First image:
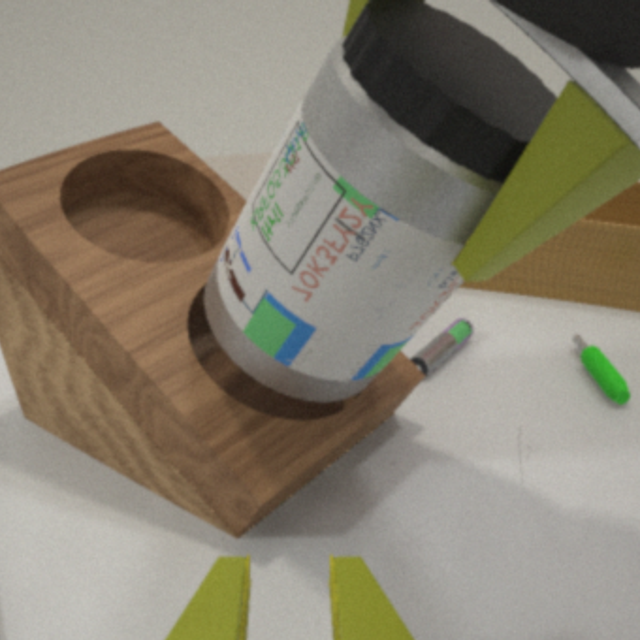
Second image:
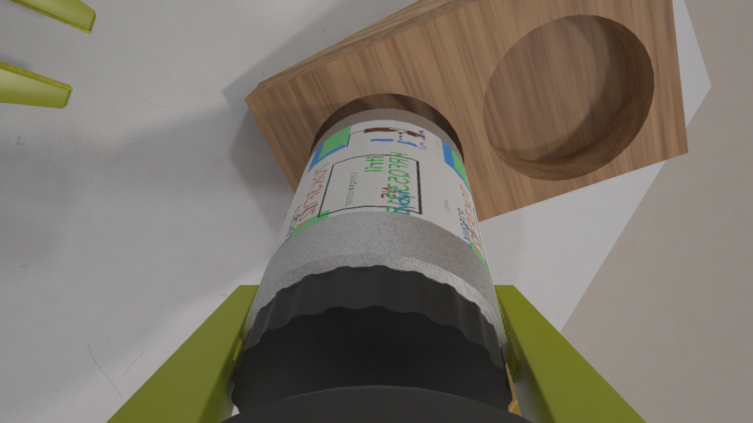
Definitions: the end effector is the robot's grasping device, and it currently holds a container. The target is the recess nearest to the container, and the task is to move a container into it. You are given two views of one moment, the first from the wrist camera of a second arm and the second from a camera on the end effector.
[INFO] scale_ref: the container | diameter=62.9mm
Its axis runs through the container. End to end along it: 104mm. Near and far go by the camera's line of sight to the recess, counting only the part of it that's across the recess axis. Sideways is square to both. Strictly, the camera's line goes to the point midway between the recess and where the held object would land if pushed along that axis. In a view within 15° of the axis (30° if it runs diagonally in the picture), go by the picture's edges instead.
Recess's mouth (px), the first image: (281, 338)
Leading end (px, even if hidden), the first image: (294, 322)
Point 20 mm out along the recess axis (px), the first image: (302, 299)
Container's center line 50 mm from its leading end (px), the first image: (369, 216)
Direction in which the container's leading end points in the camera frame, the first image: [-0.41, 0.46, 0.79]
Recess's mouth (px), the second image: (386, 170)
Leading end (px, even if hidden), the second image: (385, 182)
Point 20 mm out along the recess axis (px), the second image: (386, 191)
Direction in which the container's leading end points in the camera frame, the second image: [0.05, -0.52, 0.85]
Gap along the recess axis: 8.5 mm
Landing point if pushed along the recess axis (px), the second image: (385, 174)
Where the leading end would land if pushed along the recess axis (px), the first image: (285, 338)
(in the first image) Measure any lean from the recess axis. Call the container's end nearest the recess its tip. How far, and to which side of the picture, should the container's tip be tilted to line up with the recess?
4° to the right
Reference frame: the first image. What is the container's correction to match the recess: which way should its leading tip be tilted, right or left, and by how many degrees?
Right, 4 degrees
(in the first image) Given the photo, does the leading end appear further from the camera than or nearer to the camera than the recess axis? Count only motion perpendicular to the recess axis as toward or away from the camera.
Further
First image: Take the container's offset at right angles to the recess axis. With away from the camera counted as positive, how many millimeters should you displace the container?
-0.8 mm
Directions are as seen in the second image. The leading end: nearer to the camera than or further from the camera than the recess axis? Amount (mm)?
Further, 1.4 mm
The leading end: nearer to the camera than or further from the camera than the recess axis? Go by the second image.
Further
